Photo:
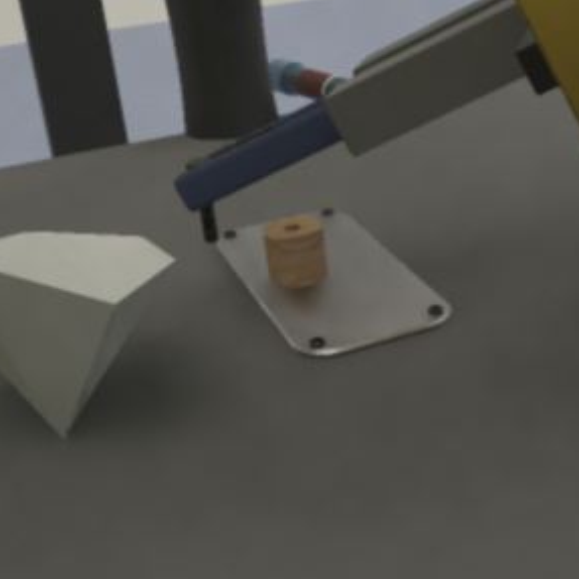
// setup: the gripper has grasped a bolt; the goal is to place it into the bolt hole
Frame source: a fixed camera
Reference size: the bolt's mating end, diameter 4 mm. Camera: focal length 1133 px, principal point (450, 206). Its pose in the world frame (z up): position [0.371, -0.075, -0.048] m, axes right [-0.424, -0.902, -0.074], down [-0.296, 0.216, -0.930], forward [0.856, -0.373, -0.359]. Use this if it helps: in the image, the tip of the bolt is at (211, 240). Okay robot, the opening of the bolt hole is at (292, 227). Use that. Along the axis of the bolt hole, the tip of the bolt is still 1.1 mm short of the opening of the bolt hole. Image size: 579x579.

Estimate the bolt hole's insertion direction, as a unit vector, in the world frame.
[0.00, 0.00, -1.00]
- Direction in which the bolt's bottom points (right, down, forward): [0.07, 0.93, 0.36]
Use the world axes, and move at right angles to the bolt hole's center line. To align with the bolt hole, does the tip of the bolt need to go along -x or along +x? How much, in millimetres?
1.5 mm -x
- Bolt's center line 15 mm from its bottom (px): (203, 188)
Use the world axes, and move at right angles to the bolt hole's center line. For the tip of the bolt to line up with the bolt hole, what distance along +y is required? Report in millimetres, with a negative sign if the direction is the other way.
-22.3
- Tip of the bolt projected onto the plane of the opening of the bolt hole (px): (212, 244)
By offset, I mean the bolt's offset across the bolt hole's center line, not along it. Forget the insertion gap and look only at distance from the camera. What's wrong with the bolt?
Too close to the camera.
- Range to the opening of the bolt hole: 31.6 cm
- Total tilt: 0.0°
